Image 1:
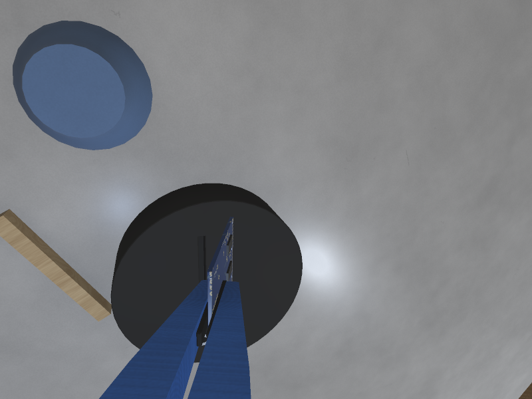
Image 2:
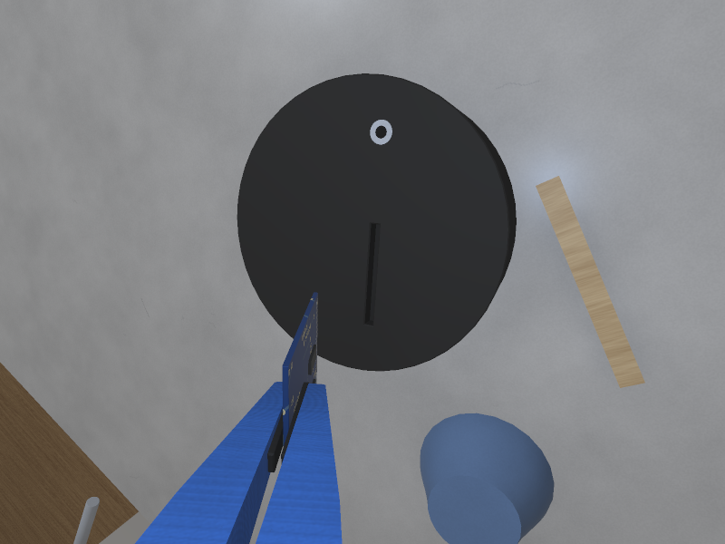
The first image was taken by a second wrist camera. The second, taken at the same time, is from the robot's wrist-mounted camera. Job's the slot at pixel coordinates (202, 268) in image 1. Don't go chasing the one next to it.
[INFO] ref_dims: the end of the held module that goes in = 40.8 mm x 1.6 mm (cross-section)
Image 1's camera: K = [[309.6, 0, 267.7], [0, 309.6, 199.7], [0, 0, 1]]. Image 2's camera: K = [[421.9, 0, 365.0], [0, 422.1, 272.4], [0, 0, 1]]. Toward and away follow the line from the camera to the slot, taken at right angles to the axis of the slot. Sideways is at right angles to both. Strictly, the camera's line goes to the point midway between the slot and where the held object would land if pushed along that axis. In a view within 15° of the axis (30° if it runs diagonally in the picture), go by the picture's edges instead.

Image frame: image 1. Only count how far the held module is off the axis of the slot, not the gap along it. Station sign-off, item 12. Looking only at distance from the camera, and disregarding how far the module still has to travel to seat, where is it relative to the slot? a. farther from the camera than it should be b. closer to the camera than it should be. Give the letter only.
b
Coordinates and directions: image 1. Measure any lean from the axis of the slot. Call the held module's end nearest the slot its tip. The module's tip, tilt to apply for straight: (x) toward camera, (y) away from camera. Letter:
x
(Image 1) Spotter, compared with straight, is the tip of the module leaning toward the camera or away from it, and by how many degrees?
Away from the camera, 10°
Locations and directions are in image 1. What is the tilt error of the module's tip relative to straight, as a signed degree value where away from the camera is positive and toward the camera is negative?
+10°
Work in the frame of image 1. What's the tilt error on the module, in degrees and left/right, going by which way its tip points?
20° right
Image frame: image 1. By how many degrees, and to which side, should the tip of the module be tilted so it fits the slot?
20° to the left
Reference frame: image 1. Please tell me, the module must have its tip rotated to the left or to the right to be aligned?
To the left.
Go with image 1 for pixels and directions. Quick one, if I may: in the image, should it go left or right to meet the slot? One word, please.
left
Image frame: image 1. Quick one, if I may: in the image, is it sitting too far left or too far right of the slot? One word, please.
right
